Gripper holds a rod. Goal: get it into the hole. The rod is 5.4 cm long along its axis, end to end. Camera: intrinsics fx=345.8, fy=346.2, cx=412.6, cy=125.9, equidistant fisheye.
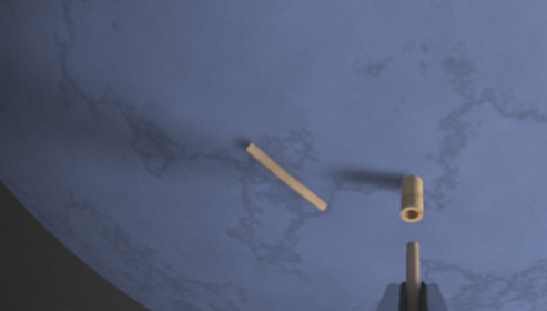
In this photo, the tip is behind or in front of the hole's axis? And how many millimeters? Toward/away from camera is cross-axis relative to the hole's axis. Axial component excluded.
behind, 0.8 mm

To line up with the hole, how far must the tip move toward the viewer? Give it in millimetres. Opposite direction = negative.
0.8

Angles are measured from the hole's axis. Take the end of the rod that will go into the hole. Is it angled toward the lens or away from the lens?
Away from the lens

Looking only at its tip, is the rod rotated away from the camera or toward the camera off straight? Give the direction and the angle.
Away from the camera, 2.2°
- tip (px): (412, 245)
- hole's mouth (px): (411, 214)
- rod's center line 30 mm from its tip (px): (412, 304)
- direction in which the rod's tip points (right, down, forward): [-0.01, -0.52, 0.85]
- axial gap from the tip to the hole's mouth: 17.4 mm
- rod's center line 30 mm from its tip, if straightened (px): (412, 305)
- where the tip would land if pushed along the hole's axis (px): (412, 215)
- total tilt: 2.2°
